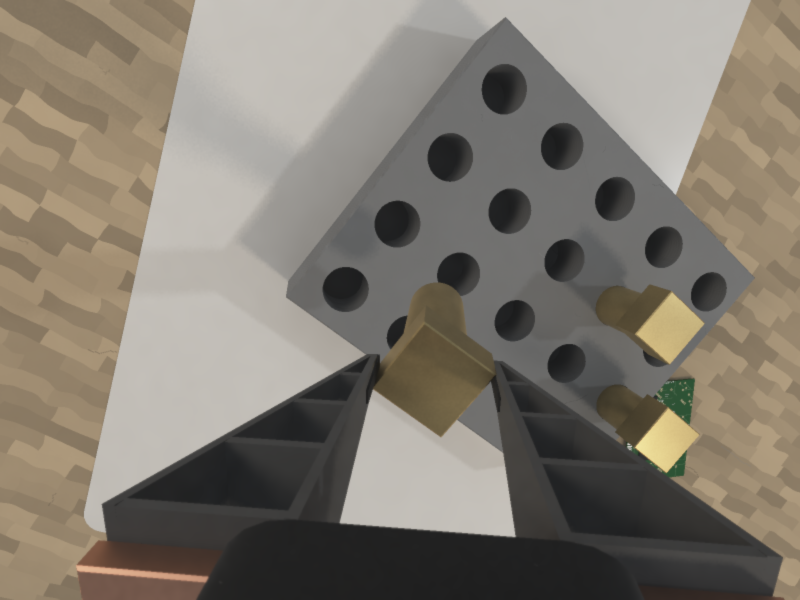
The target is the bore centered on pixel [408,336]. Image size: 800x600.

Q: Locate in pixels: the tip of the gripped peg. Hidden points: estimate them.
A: x=436, y=307
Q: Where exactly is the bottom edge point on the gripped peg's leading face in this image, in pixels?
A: x=436, y=327
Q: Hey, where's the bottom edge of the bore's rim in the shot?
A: x=408, y=357
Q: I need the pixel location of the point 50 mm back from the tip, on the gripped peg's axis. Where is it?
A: x=434, y=346
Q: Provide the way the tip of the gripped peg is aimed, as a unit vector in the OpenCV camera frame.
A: [0.08, -0.27, 0.96]
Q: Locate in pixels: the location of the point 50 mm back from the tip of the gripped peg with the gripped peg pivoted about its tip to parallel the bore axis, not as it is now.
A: x=470, y=339
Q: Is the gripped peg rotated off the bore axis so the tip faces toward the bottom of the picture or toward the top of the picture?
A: Up
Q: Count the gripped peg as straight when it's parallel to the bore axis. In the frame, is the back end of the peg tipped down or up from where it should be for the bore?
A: down
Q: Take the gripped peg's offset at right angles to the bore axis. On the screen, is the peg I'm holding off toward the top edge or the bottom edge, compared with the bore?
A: top
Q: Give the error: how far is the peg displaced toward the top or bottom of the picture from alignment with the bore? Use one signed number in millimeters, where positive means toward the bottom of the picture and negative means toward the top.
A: -28 mm
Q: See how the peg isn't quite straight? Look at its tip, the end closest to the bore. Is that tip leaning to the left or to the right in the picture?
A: Right
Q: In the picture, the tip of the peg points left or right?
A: right
